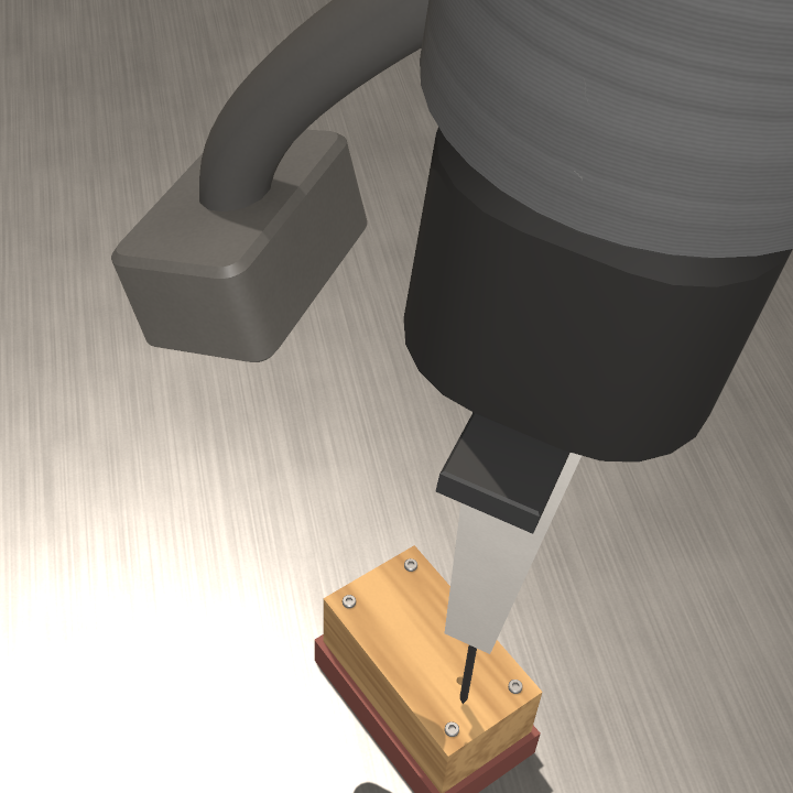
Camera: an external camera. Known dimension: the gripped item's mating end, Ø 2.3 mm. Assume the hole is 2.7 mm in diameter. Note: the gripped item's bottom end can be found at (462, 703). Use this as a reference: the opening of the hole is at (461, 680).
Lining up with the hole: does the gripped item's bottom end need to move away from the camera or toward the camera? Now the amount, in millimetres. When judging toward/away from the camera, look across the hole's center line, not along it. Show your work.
Leading end at (462, 703), hole at (461, 680)
Gap along the axis ≈ 0.2 mm
Pushed straight in, it lands at (462, 703)
Its miss has a component of 22.3 px toward the camera
Scale that way ≈ 3.21 px/mm
Offset = 22.3 / 3.21 = 6.9 mm
So: Away, 6.9 mm

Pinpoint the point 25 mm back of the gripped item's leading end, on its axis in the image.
(470, 658)

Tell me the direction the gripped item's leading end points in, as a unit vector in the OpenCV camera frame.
[-0.04, 0.66, 0.75]

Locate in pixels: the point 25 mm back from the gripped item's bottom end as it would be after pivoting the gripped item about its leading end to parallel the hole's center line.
(471, 658)

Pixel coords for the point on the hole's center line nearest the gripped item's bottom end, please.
(461, 680)
